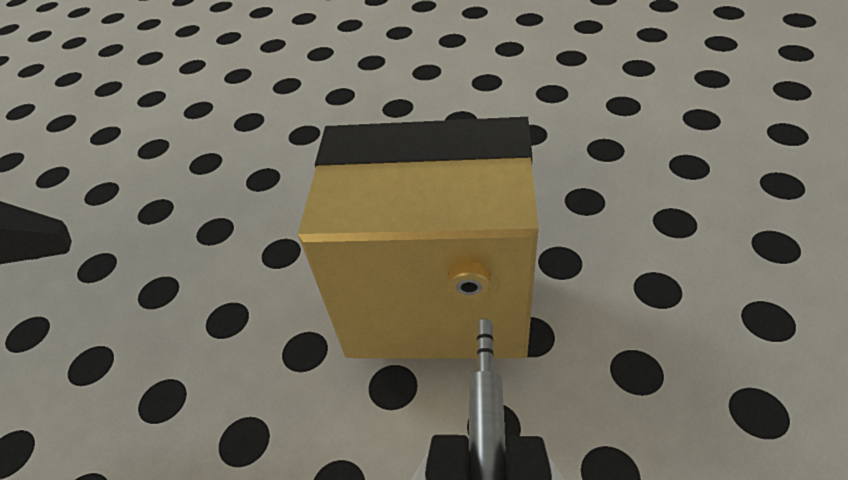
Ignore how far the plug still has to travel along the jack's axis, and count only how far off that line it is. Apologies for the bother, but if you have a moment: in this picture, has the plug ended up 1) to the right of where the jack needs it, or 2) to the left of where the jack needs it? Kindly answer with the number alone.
1
